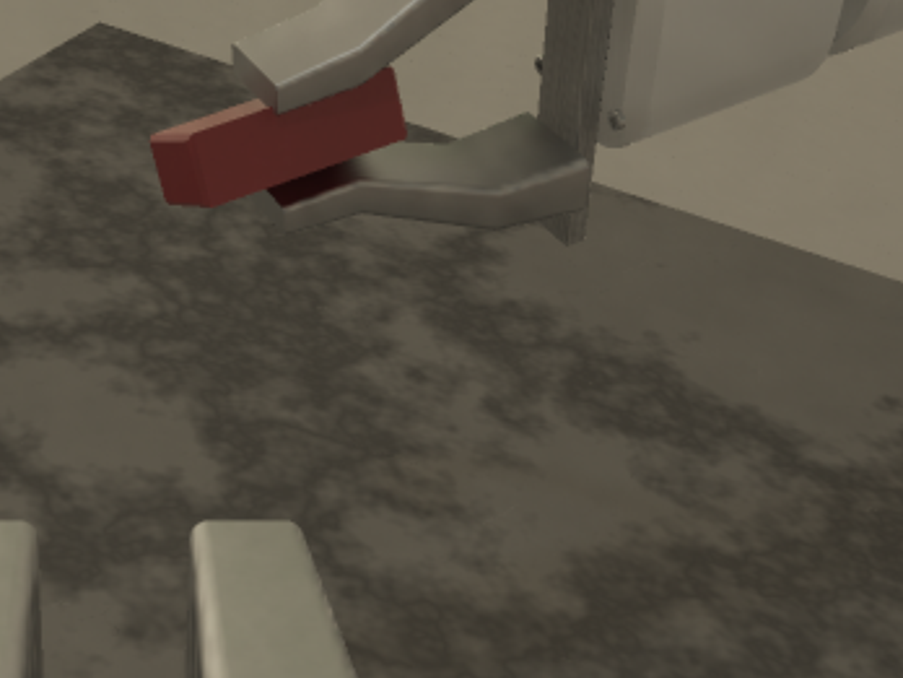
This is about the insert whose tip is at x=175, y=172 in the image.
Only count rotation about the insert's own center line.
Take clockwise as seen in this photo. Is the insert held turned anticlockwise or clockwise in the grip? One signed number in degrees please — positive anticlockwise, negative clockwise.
27
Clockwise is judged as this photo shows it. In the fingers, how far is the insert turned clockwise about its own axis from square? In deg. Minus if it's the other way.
-27
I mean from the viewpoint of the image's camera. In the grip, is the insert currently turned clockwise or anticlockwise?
Anticlockwise
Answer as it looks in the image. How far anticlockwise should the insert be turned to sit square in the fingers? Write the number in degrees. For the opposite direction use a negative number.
-27
